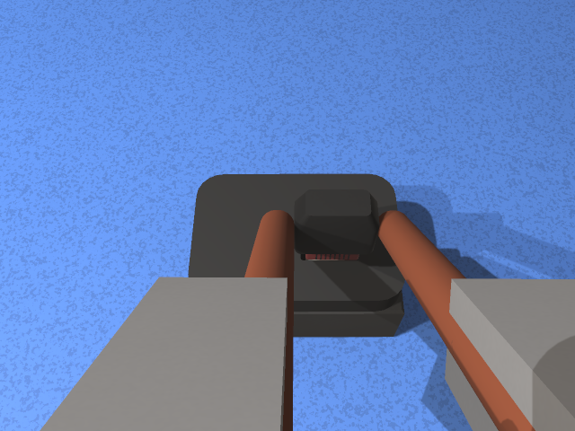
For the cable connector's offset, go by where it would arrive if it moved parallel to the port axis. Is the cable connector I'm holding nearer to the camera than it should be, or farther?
It's nearer than it should be.
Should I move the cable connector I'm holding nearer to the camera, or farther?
I should move it farther.
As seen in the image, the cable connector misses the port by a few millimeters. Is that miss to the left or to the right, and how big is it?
To the right, 1.9 mm
